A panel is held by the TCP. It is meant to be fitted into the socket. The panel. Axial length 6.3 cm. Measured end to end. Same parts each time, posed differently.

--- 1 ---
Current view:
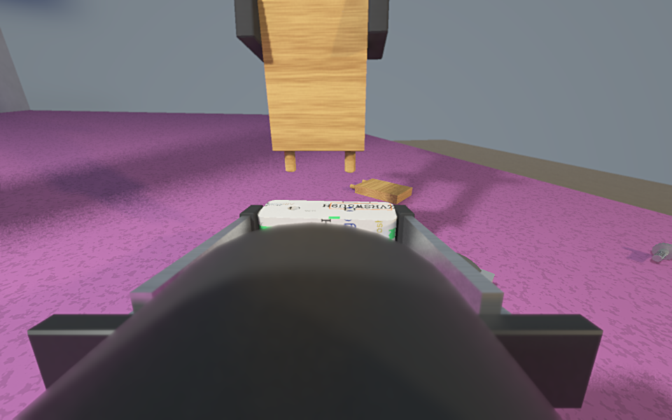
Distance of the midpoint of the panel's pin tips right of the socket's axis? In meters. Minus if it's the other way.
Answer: 0.0000
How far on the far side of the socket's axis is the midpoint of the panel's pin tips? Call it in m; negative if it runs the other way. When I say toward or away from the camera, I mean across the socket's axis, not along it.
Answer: 0.0000
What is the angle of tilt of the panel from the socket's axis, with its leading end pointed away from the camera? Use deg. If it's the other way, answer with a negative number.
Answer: 0

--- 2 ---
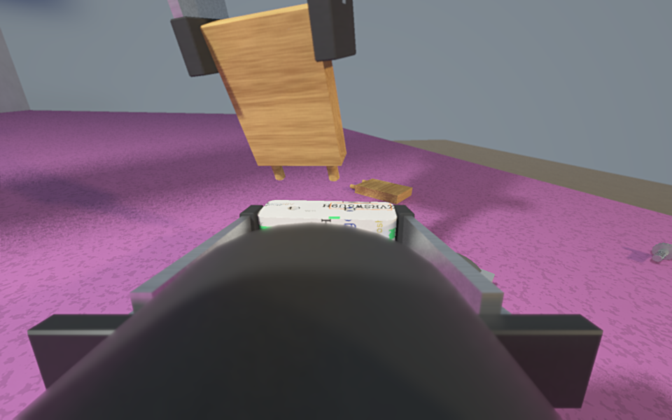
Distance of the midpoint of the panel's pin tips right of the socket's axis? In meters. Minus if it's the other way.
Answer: -0.0062
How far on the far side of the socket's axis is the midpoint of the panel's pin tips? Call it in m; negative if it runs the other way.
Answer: 0.0024
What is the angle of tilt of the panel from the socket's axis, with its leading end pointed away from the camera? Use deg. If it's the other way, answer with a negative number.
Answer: 18
